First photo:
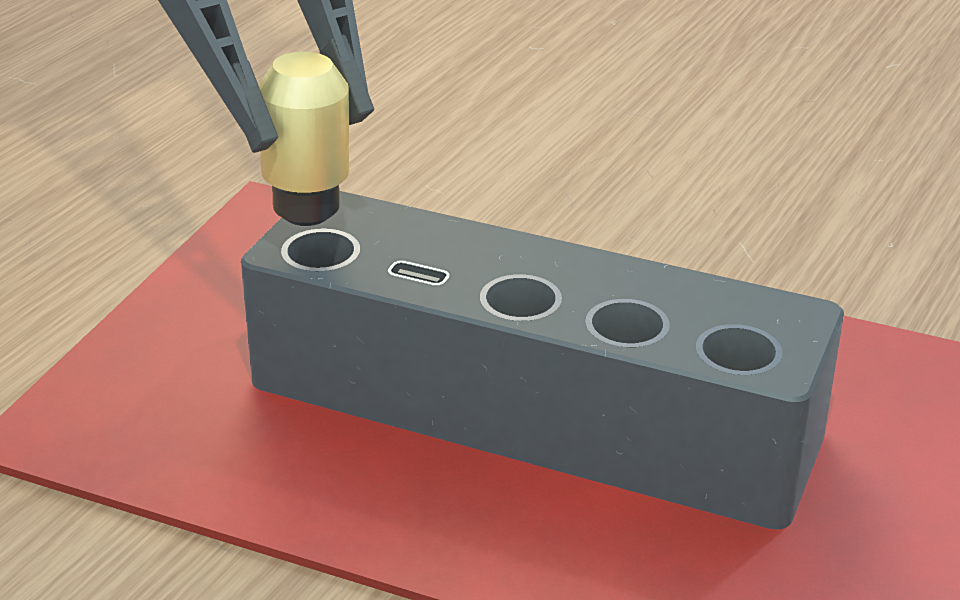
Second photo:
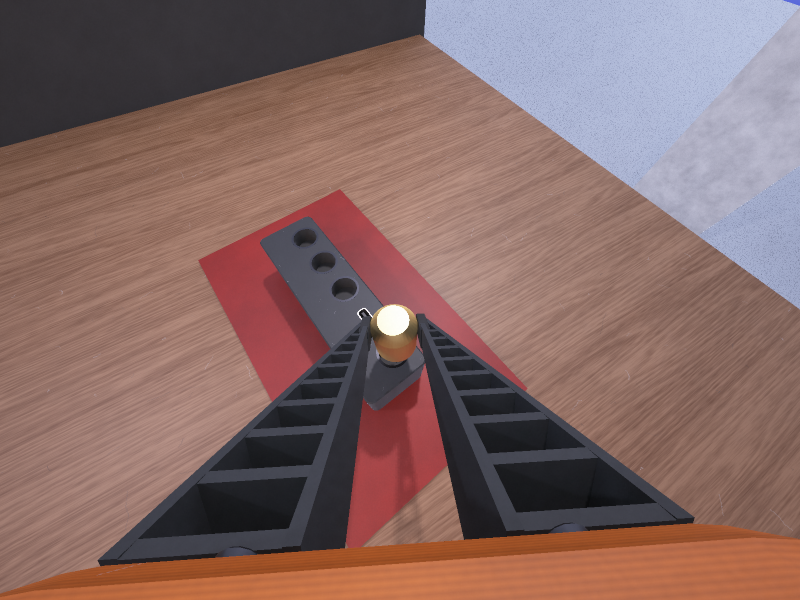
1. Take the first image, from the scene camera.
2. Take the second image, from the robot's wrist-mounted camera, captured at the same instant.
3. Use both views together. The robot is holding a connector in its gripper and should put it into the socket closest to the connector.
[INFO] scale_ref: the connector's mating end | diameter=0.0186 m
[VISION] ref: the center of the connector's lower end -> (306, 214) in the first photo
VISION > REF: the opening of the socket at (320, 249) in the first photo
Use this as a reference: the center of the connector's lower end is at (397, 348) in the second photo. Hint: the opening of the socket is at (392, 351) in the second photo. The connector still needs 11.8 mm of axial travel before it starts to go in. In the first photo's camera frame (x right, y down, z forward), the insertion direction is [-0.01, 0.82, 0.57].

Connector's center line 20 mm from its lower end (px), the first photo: (304, 151)
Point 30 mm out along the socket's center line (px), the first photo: (315, 157)
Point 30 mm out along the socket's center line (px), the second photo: (391, 336)
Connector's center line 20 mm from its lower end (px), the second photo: (395, 338)
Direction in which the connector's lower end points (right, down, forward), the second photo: [0.03, 0.46, 0.89]
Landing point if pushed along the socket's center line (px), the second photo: (397, 354)
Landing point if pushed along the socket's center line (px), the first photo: (308, 249)

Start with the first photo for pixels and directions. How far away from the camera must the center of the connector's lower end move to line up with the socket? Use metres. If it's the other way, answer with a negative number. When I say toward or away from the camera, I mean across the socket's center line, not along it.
-0.0005

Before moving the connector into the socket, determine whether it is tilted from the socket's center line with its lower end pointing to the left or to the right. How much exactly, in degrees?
2° left

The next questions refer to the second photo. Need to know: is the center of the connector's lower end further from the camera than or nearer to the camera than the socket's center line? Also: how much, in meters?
0.0020 m nearer

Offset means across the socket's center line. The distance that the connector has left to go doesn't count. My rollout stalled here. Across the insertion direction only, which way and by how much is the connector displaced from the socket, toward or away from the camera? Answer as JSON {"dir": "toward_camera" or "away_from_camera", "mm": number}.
{"dir": "toward_camera", "mm": 2.0}
